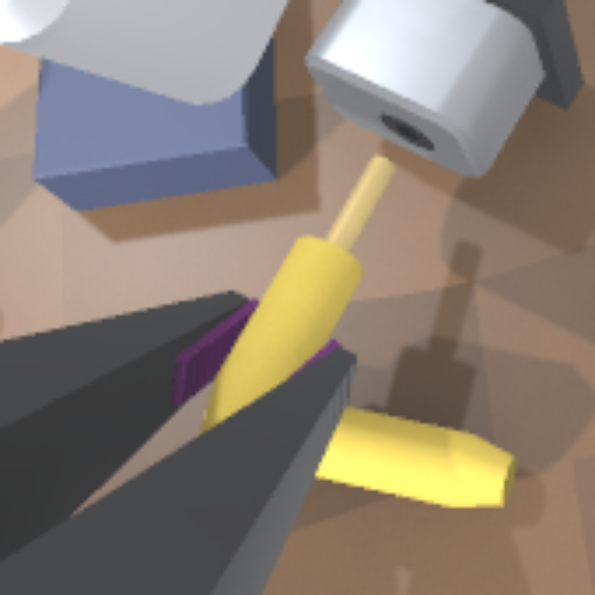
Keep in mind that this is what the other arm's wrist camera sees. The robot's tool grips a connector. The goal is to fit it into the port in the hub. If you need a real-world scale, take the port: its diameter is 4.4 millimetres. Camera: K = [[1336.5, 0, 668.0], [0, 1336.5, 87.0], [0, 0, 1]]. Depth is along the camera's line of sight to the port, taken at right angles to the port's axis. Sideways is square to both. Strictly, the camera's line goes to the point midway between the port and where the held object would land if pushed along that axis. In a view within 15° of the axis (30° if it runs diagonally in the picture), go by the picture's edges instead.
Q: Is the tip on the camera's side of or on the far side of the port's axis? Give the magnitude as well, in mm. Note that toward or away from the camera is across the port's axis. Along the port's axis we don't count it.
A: Unclear from this view: probably between 7.0 mm to the camera's side and 3.0 mm to the far side. I'd look again from closer, or from another side.

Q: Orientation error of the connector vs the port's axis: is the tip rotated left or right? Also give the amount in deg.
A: left, 2°

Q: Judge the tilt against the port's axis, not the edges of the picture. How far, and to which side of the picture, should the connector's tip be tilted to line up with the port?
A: 2° to the right

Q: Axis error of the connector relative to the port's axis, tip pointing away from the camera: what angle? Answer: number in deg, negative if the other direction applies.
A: +15

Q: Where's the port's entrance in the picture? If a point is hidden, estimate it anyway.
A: [407, 132]

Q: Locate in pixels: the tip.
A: [384, 161]

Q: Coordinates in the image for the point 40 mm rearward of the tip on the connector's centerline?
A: [253, 392]

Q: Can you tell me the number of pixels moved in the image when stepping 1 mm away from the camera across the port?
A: 1.5

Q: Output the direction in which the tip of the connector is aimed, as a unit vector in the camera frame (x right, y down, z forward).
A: [0.32, -0.75, 0.58]

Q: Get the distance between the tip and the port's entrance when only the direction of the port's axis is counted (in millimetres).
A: 6.1 mm

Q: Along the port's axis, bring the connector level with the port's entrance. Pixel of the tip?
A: [405, 128]
